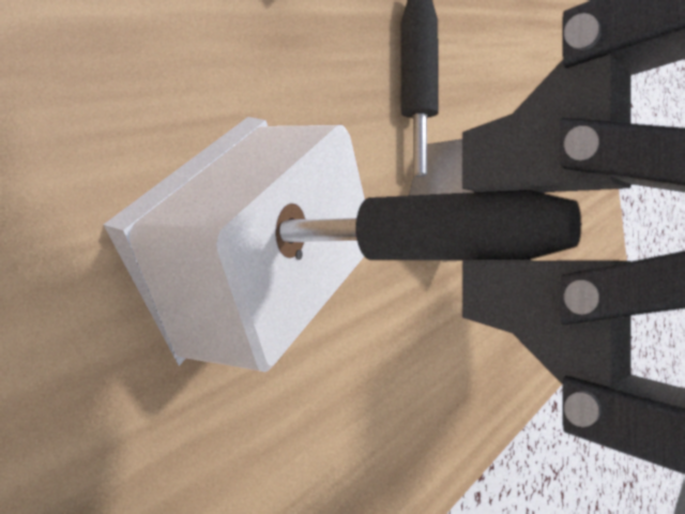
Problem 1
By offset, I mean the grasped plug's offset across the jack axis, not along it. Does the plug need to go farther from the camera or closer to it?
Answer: Farther from the camera, by 2.6 mm.
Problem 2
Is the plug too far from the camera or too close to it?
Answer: Too close to the camera, by 2.6 mm.
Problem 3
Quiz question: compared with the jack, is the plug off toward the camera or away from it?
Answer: Toward it
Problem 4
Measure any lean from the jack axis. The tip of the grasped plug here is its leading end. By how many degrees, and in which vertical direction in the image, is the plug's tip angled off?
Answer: 4° down
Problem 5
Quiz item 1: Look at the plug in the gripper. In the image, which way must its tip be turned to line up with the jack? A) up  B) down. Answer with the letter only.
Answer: A
